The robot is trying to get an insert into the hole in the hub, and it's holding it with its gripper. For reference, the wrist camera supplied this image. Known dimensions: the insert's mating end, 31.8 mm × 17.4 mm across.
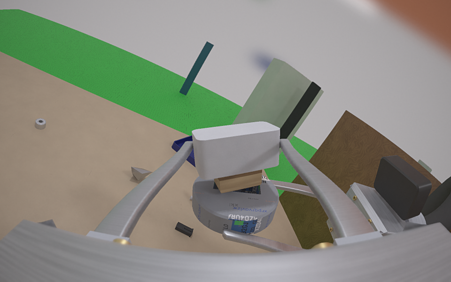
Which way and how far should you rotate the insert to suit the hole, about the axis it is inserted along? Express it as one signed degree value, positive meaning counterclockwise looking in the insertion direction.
-21°

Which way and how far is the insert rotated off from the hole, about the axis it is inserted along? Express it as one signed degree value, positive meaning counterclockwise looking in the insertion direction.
+21°

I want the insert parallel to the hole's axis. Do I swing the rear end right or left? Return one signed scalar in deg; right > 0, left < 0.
10

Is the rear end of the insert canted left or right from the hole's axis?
Left

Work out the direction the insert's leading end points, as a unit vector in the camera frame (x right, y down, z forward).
[0.05, 0.95, 0.32]

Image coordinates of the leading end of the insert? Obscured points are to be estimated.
[237, 183]

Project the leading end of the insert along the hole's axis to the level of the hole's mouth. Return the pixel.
[236, 187]

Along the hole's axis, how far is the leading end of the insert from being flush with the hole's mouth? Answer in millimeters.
3.1 mm

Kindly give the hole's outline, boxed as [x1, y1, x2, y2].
[212, 173, 261, 194]

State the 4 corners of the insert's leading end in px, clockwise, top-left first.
[215, 182], [251, 175], [260, 184], [221, 193]

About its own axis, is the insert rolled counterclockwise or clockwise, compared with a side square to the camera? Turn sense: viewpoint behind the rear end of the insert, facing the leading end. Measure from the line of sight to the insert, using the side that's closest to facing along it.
Counterclockwise

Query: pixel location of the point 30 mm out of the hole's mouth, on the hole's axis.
[243, 149]

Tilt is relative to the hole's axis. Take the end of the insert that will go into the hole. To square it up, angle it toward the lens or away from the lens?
Away from the lens

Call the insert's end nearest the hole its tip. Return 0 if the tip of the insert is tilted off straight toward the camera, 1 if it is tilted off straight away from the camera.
0

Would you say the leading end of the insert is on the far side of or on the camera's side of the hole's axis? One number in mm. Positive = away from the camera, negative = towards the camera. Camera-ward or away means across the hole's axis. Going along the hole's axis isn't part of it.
-4.9

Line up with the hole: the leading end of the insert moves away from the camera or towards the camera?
Away

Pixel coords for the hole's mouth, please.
[237, 183]

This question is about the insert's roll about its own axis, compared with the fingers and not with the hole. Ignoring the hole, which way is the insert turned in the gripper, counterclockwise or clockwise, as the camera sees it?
It's turned counterclockwise in the gripper.

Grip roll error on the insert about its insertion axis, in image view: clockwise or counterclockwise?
counterclockwise
